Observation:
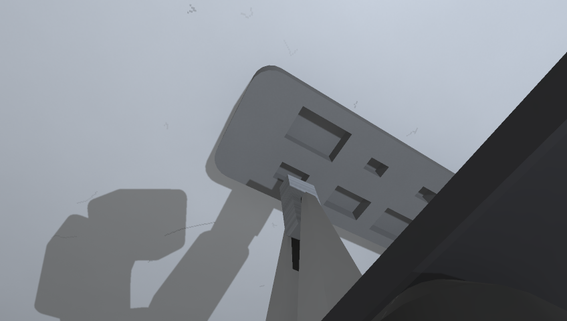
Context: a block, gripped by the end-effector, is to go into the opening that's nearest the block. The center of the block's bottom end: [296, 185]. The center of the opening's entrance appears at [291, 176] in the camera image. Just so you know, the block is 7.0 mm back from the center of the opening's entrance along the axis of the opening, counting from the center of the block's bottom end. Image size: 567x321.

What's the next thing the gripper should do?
Move the block 1.7 mm left and 1.5 mm closer to the camera. Then guide it straight in.
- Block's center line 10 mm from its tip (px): [299, 197]
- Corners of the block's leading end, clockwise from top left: [288, 175], [310, 185], [304, 195], [281, 185]
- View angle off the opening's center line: 29°
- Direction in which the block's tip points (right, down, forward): [-0.09, -0.45, 0.89]
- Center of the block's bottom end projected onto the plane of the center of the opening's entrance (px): [295, 178]
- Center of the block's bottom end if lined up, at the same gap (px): [292, 183]
